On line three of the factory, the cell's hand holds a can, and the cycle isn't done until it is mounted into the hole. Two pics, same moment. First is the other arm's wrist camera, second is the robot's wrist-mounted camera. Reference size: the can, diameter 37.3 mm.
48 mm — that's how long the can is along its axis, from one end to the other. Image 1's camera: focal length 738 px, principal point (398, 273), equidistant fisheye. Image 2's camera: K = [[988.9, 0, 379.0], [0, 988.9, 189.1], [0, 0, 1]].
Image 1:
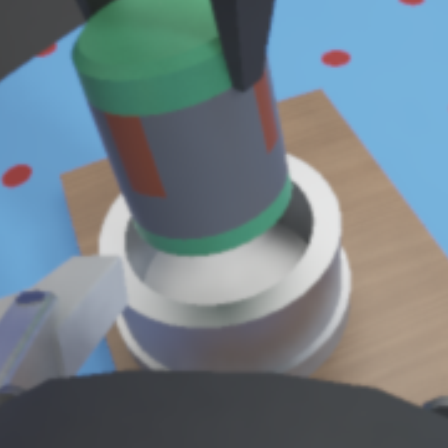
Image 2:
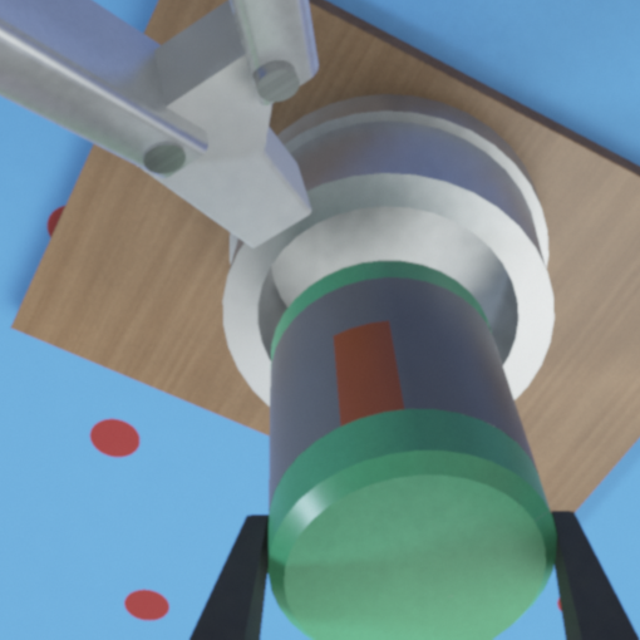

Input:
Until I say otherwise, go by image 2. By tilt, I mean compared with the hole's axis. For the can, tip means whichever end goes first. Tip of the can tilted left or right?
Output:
Left
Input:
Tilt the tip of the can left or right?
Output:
Right
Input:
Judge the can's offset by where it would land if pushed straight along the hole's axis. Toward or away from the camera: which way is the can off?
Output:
Toward the camera
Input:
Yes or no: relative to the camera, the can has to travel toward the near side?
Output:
No
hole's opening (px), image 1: (217, 226)
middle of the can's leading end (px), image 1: (213, 203)
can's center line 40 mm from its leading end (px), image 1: (170, 54)
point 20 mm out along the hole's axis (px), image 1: (205, 164)
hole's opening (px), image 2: (388, 321)
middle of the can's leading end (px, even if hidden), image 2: (381, 348)
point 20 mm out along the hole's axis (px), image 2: (387, 393)
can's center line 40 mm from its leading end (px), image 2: (408, 525)
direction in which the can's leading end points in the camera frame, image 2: [-0.09, -0.45, 0.89]
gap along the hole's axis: 9.2 mm
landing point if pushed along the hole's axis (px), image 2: (381, 317)
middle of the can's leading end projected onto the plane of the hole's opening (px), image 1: (219, 230)
